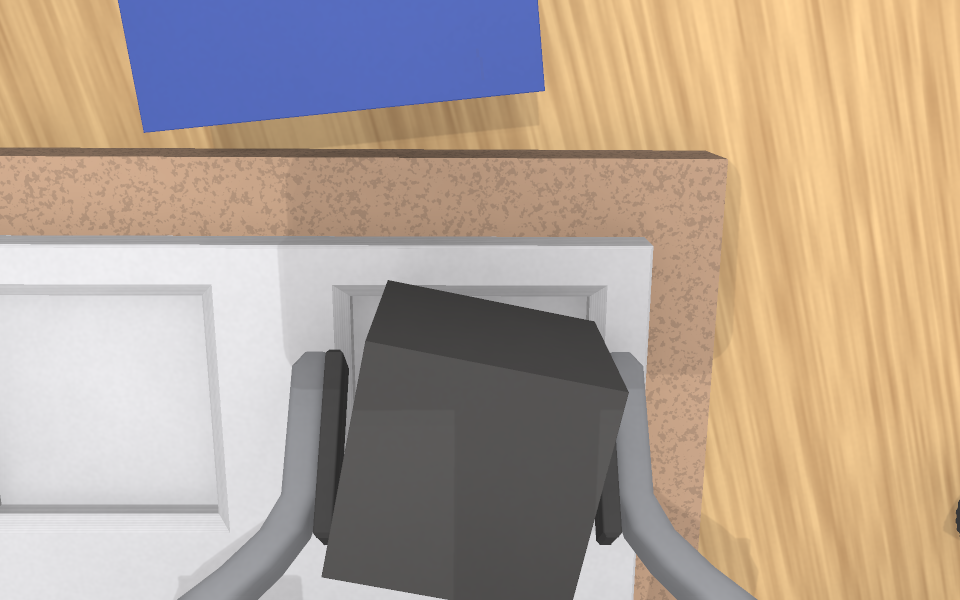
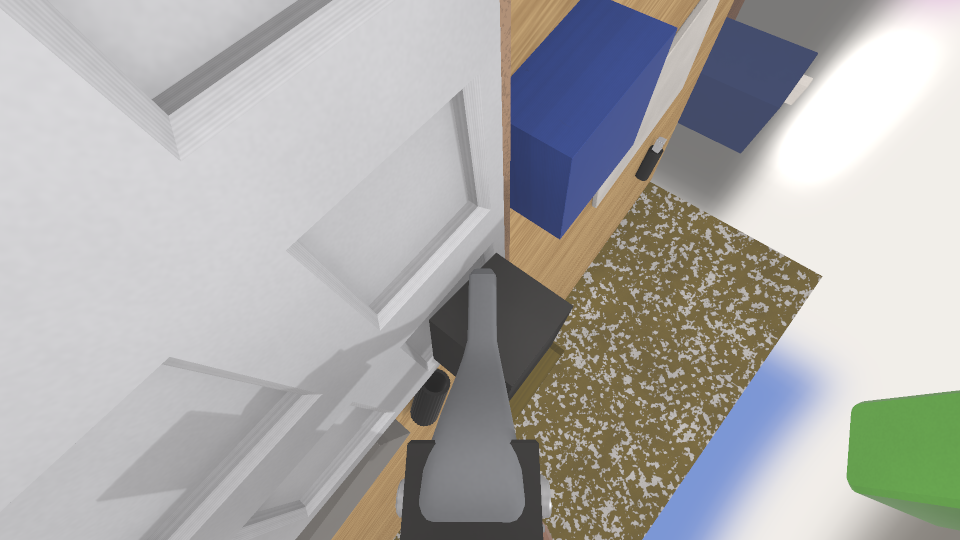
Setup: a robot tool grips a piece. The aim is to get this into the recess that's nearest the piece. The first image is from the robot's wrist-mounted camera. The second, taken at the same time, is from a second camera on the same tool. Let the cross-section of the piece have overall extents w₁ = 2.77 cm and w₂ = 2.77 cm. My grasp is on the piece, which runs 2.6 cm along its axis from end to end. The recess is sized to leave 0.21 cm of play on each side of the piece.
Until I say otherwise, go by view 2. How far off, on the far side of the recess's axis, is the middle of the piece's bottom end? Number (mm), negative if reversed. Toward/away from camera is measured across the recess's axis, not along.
1
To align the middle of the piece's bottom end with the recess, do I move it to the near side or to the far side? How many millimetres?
1 mm to the near side
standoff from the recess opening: 0 mm
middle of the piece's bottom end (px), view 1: x=470, y=397
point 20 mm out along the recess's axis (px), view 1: x=469, y=480
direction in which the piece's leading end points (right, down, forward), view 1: [-0.01, -0.26, 0.97]
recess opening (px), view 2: x=457, y=313
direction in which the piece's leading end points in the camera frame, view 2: [-0.78, -0.56, 0.28]
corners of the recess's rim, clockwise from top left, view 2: x=488, y=250, x=493, y=292, x=431, y=366, x=407, y=343
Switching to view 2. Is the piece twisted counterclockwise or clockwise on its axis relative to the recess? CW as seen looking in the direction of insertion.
clockwise
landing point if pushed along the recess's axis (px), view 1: x=470, y=397
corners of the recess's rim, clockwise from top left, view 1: x=347, y=299, x=591, y=300, x=583, y=519, x=355, y=520
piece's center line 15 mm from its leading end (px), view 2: x=503, y=338
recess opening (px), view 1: x=469, y=413
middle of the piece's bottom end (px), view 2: x=463, y=307
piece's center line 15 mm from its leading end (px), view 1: x=470, y=443
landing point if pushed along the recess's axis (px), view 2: x=463, y=307
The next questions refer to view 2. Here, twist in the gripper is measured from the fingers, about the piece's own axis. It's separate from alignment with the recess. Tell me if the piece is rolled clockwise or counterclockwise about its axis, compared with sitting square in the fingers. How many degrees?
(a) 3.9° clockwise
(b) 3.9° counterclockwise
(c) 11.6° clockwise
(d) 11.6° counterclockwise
c
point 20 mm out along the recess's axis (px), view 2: x=511, y=355
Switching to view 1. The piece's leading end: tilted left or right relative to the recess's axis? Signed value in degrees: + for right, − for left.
0.0
